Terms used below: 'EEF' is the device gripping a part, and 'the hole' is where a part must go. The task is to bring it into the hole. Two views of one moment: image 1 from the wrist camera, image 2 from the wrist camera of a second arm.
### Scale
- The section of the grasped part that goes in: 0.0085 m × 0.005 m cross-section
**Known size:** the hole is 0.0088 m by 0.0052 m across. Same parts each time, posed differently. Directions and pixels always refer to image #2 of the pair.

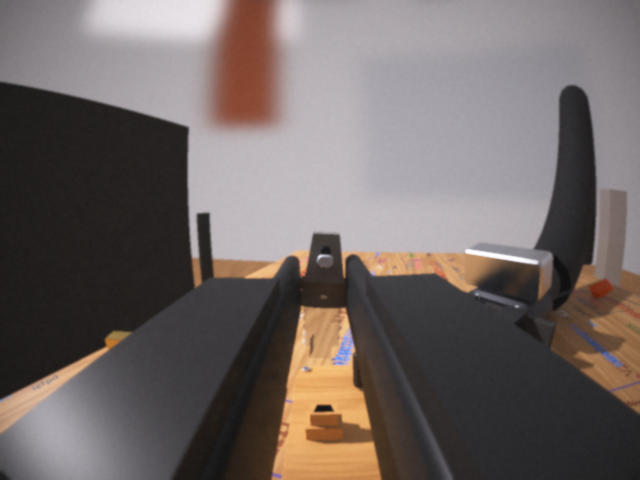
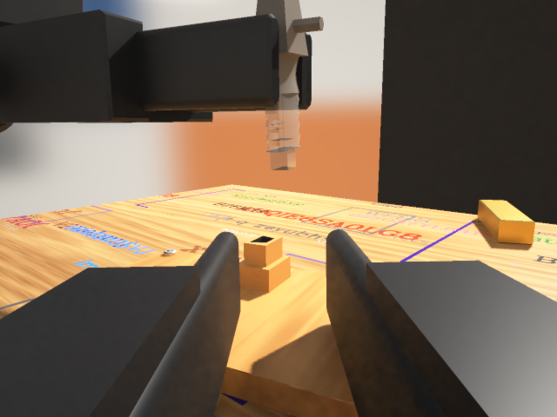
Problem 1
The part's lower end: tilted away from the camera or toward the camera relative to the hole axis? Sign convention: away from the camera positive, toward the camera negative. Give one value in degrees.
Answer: 3

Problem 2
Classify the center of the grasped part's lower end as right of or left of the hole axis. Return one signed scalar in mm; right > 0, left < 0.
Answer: 6.8

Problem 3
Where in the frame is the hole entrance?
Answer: (263, 239)

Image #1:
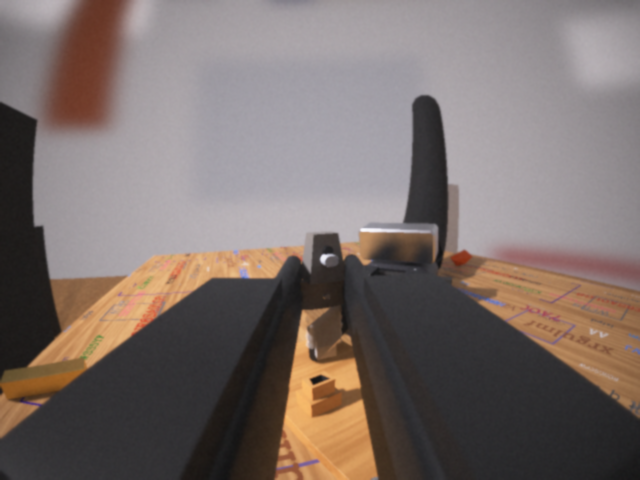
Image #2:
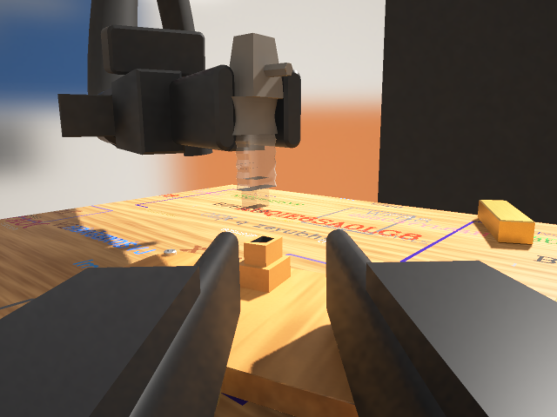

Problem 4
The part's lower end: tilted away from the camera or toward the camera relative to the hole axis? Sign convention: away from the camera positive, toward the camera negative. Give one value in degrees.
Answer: 0

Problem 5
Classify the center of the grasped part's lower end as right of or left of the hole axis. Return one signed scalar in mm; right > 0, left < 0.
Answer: -1.8

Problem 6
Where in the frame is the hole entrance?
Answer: (263, 239)

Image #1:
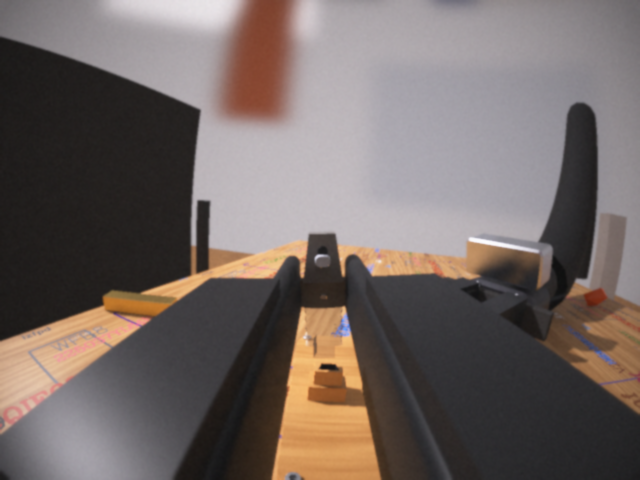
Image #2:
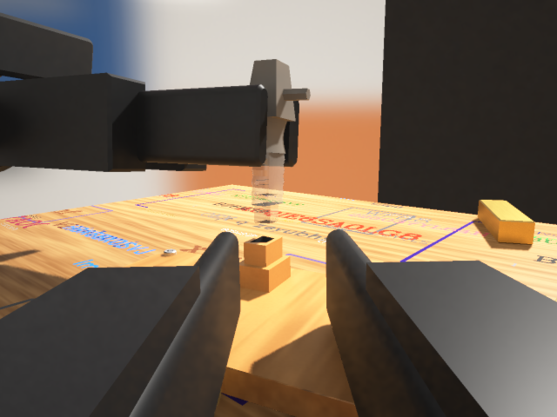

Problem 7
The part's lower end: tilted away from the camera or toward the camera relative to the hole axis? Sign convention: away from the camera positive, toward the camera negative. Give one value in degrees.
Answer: -5

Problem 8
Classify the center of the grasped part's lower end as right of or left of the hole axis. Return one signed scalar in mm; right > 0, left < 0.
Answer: 1.2

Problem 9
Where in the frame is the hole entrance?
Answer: (263, 239)

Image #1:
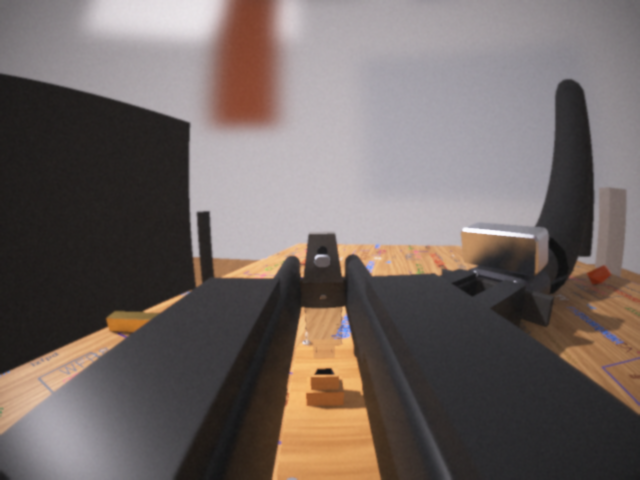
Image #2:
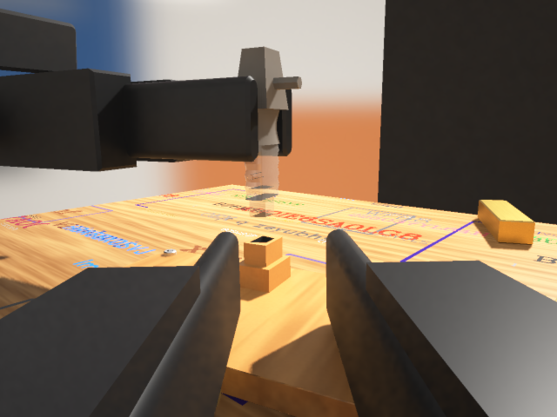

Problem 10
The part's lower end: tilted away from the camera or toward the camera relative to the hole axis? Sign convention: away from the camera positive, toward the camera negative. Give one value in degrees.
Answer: 0

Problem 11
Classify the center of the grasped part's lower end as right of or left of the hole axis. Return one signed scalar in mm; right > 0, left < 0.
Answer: 0.0

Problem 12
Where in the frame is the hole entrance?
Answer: (263, 239)
